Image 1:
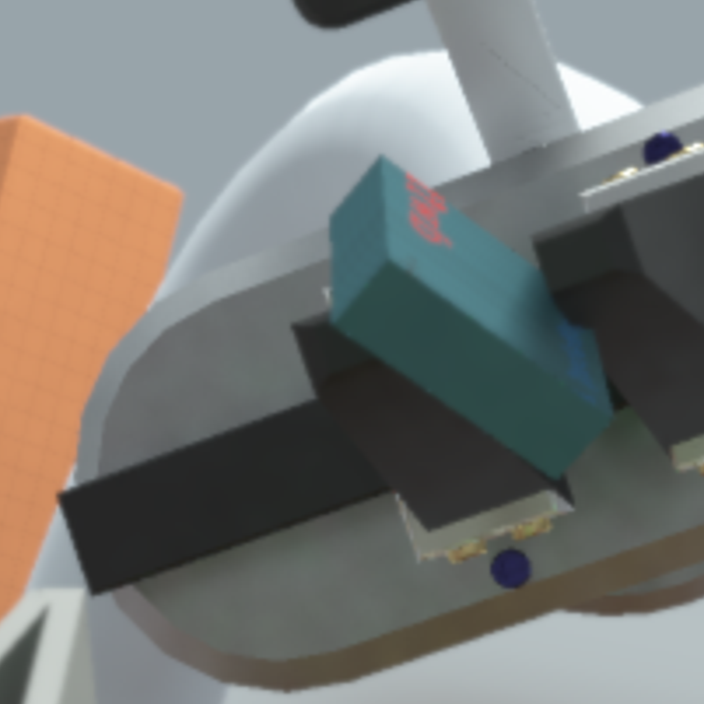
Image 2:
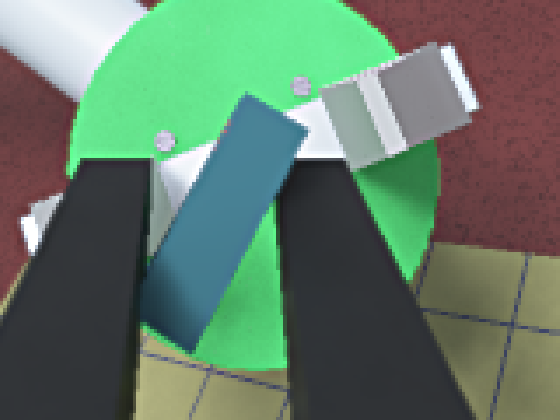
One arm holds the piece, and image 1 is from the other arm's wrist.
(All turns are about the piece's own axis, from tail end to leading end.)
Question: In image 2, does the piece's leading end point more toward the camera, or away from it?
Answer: away
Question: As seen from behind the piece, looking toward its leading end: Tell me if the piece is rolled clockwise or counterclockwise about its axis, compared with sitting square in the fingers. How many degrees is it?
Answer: clockwise, 30°
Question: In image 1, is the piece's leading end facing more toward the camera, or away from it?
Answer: toward
